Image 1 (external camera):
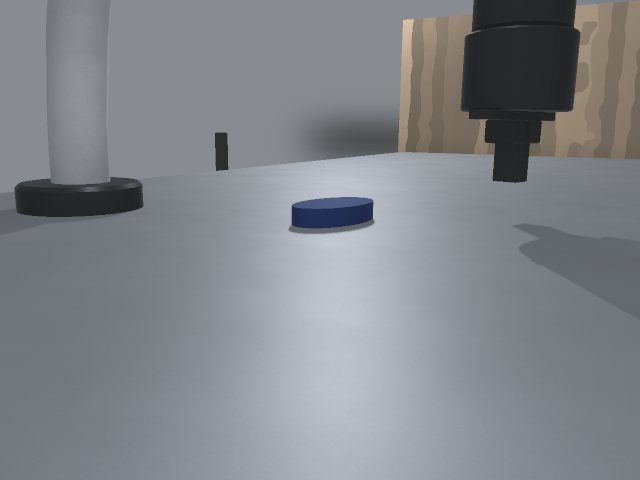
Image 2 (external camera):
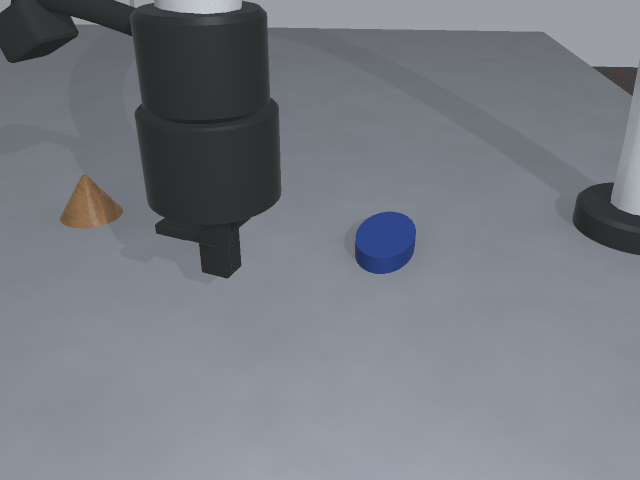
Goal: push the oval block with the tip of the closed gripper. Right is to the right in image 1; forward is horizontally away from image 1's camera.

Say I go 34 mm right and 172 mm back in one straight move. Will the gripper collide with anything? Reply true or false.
false
